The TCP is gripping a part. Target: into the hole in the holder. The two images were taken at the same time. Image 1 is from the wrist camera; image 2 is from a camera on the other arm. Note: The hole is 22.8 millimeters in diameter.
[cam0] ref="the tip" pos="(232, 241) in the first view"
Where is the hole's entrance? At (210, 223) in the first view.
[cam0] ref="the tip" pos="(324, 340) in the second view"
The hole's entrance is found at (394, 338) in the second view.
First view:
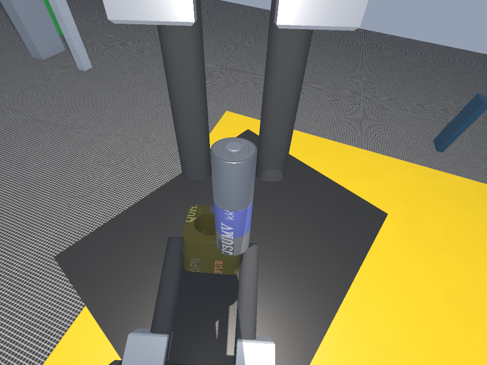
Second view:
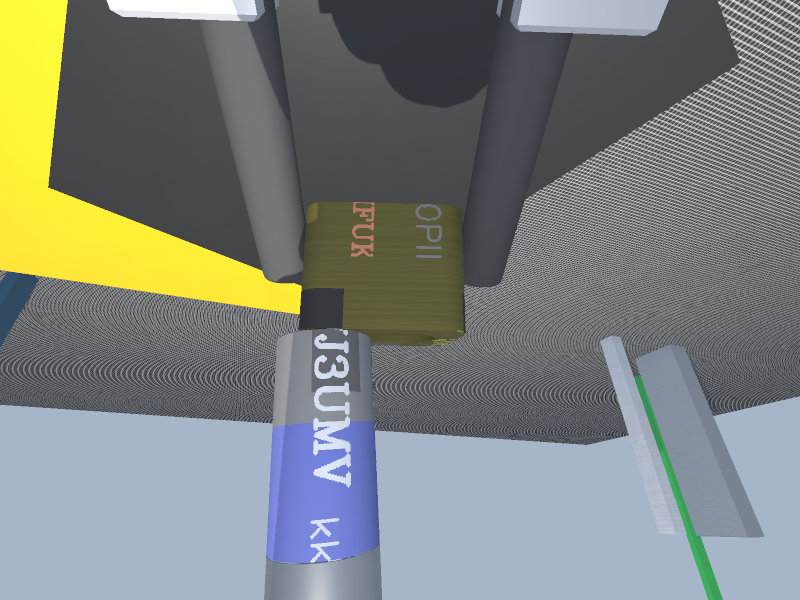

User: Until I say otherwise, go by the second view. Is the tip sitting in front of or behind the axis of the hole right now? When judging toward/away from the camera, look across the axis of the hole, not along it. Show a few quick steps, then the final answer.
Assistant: The second view: tip at (324, 340), hole at (394, 338)
The first view: tip at (232, 241), hole at (210, 223)
Let g be the gap along the axis, d the offset away from the second view's camera, and s the offset to the right in the second view
s ≈ -17.2 mm
In the second view it looks 0.7 mm out along the axis: 0.99 g + 0.12 d + 0.01 s = 0.7
In the first view it looks -11.0 mm out along the axis: 0.73 g + 0.68 d + 0.1 s = -11.0
Solving: g = 2.9 mm, d = -16.8 mm
So: In front
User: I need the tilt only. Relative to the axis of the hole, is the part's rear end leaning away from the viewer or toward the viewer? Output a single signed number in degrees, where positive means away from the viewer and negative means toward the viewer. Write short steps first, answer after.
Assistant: If it were straight, the part would be seen about 84° from end-on
It's seen about 75° from end-on
Its rear end leans 84 - 75 = 9° toward the viewer, so its tip points away from the viewer
So: -9
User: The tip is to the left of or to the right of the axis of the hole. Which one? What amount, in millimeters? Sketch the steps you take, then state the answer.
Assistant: Tip at (324, 340), hole at (394, 338)
Gap along the axis ≈ 2.9 mm
Pushed straight in, it lands at (325, 327)
Its miss has a component of 68.4 px to the left
Scale that way ≈ 3.97 px/mm
Offset = 68.4 / 3.97 = 17.2 mm
So: Left, 17.2 mm
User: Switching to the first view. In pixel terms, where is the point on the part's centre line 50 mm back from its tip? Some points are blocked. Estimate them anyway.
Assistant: (233, 182)
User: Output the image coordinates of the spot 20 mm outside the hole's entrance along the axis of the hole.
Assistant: (211, 201)
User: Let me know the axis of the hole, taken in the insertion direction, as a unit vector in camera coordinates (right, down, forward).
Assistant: [-0.10, 0.84, 0.53]
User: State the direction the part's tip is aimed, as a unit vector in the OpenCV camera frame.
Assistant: [-0.03, 0.76, 0.65]
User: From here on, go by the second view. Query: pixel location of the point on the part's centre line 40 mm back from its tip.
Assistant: (324, 545)
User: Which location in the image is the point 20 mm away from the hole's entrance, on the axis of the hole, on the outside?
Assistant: (393, 414)
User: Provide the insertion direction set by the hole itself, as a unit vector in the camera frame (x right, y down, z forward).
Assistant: [0.01, -0.97, 0.23]
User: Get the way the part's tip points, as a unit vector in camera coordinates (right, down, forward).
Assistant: [-0.06, -0.93, 0.36]
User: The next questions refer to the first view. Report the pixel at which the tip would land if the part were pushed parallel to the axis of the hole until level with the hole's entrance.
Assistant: (232, 244)
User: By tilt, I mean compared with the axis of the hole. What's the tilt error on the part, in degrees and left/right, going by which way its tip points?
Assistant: 4° right
